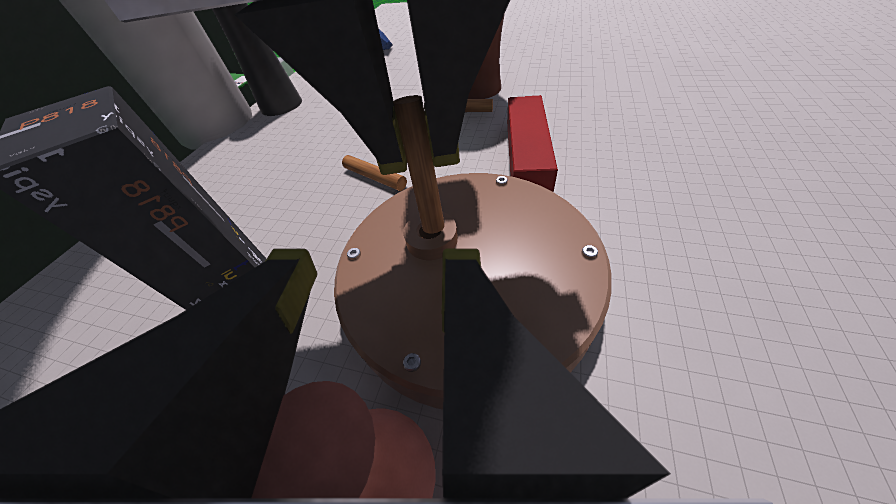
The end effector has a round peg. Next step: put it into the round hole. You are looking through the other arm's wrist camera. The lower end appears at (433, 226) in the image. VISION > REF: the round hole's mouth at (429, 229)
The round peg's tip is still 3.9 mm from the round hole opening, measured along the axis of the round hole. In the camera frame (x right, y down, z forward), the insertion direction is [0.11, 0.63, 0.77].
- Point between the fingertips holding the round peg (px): (420, 162)
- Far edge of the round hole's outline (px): (428, 221)
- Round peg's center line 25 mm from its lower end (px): (422, 172)
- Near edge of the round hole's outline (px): (431, 237)
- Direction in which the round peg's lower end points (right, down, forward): [0.14, 0.76, 0.63]
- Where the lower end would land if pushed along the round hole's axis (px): (434, 233)
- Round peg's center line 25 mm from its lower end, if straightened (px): (423, 178)
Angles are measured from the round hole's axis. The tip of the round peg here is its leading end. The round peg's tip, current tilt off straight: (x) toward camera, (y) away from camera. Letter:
x
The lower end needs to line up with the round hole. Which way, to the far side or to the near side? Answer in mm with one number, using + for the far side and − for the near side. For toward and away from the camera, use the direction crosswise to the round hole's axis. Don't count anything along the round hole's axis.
+3.0
